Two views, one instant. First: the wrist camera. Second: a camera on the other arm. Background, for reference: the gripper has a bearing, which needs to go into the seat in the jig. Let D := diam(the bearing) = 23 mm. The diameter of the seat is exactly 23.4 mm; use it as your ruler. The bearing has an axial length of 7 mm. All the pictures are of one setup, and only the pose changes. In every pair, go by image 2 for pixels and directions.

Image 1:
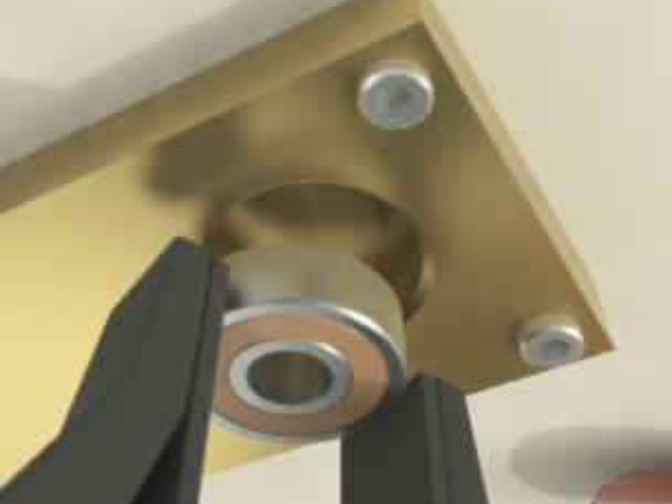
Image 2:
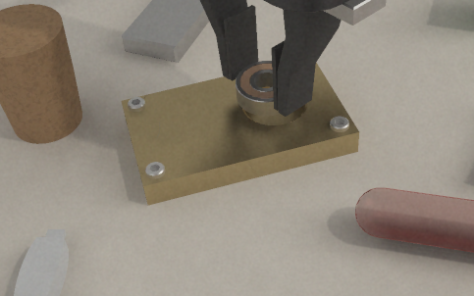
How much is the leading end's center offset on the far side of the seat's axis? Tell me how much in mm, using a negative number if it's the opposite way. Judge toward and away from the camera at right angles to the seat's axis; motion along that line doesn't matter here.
-1

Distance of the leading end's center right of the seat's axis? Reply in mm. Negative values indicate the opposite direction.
-3
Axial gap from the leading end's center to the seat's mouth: 5 mm

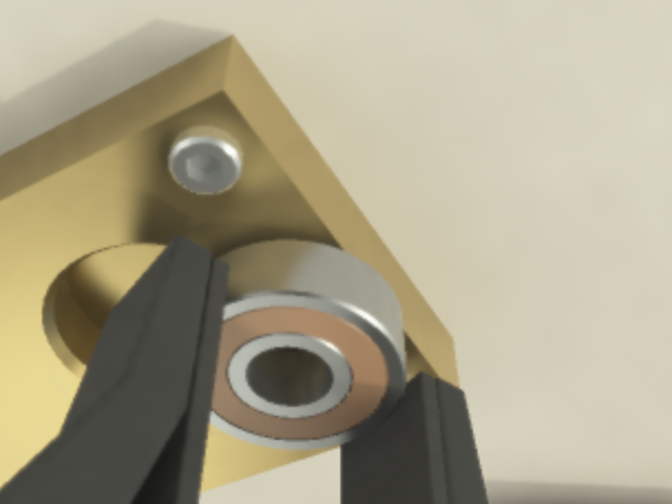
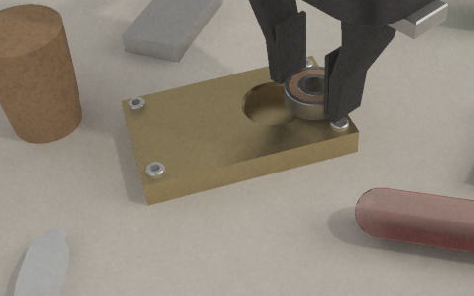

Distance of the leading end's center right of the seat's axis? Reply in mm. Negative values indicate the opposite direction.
15
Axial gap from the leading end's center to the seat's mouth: 1 mm

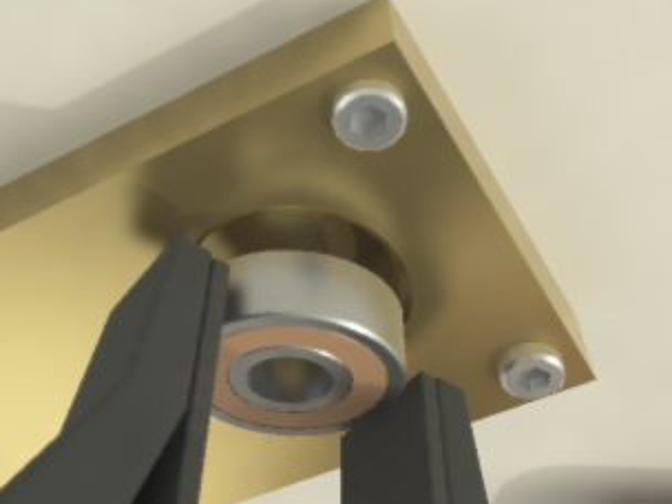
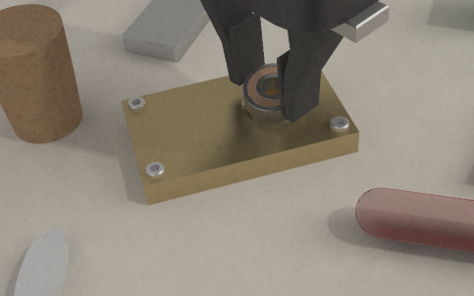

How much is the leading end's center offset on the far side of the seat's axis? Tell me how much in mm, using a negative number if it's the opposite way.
0

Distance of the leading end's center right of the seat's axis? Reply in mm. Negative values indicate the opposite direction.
0
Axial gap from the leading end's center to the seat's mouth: 3 mm

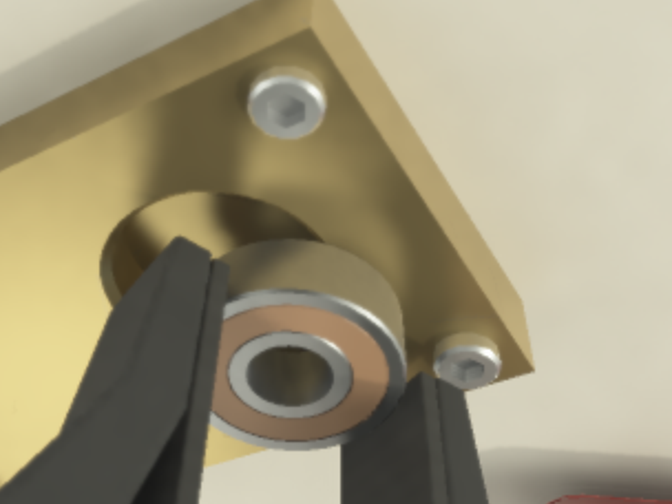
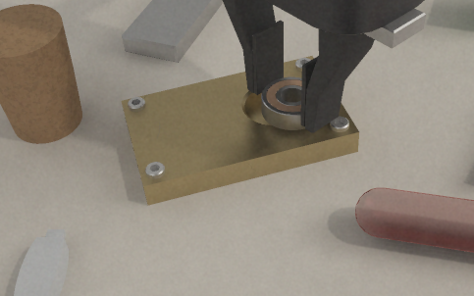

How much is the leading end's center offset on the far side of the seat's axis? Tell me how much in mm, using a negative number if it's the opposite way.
-6

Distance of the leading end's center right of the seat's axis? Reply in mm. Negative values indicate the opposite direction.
7
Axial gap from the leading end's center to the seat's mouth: 1 mm
